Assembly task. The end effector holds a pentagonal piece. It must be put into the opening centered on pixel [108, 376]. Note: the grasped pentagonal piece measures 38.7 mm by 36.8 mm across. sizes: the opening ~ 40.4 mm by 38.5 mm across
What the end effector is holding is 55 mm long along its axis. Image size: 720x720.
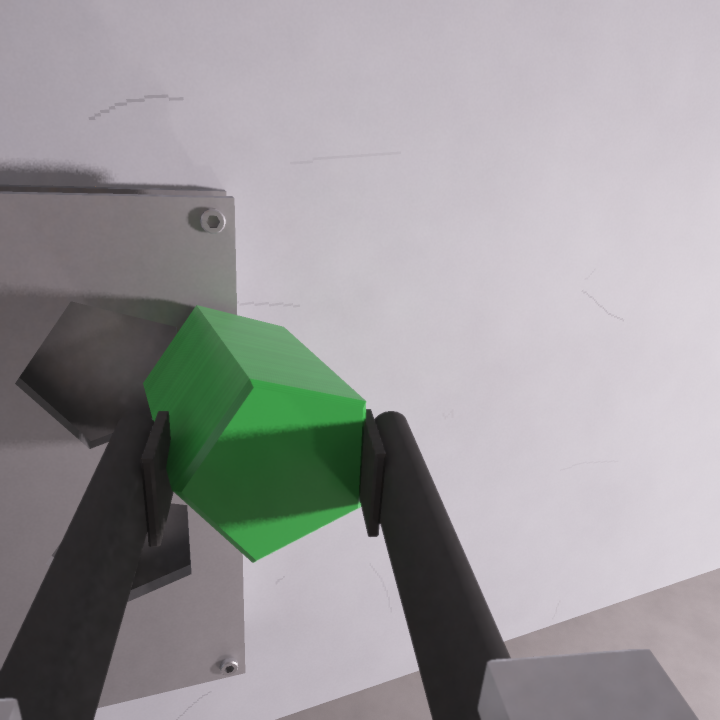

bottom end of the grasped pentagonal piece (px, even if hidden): (223, 373)
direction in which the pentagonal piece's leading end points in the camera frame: [-0.41, -0.32, 0.85]
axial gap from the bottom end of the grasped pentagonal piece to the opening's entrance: 3 mm
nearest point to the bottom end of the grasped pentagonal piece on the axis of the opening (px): (108, 380)
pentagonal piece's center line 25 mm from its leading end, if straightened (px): (236, 413)
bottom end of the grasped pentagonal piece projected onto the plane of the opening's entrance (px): (222, 369)

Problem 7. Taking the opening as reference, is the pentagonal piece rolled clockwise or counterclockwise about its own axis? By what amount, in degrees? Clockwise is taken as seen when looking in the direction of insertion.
0 deg

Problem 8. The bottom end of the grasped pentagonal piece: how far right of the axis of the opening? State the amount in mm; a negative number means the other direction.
28

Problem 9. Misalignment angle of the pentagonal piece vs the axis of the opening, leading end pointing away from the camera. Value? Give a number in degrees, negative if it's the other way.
2

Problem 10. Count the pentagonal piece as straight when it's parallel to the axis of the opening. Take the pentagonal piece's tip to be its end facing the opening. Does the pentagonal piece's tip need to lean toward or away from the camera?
It needs to lean toward the camera.

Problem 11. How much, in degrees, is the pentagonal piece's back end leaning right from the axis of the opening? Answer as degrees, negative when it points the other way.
5

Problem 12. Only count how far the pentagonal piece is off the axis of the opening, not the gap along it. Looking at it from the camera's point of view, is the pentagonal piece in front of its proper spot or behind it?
behind

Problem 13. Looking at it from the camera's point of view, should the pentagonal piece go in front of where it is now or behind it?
front
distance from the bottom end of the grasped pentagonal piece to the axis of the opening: 28 mm
